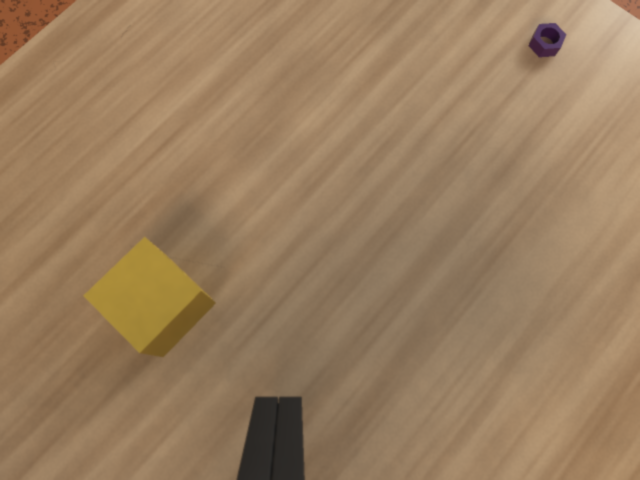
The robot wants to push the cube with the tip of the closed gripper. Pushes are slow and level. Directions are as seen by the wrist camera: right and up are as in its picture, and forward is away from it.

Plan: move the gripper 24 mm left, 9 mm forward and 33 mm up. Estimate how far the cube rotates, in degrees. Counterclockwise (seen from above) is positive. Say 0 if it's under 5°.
35
